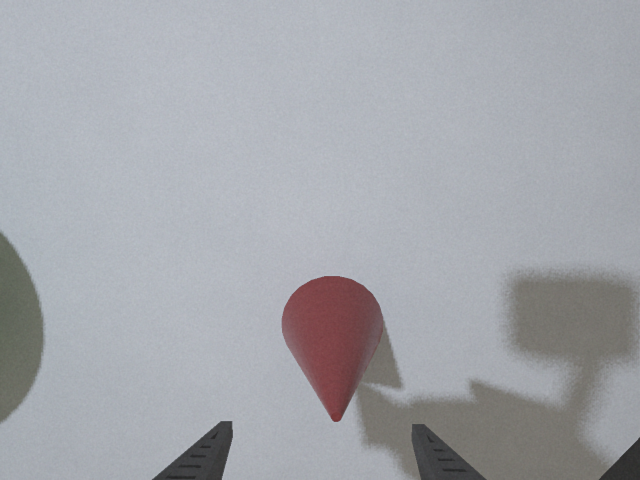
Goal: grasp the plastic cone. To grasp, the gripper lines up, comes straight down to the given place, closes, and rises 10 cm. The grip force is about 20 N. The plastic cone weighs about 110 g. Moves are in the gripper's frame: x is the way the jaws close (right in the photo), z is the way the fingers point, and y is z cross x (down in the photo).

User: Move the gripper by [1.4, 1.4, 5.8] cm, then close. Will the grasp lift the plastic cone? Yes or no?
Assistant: Yes

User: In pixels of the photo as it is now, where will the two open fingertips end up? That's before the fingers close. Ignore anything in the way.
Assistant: [288, 378] and [415, 380]

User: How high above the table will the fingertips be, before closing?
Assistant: 7.1 cm

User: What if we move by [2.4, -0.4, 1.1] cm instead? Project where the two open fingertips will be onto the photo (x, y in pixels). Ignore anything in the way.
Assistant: [303, 401] and [471, 403]

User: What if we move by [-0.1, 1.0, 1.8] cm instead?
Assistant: [241, 423] and [399, 425]

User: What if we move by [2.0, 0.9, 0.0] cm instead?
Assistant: [292, 452] and [469, 455]

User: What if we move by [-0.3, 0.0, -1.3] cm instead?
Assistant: [212, 455] and [409, 458]

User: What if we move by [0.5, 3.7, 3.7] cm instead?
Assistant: [263, 450] and [401, 452]

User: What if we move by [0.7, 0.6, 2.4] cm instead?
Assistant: [264, 404] and [417, 406]
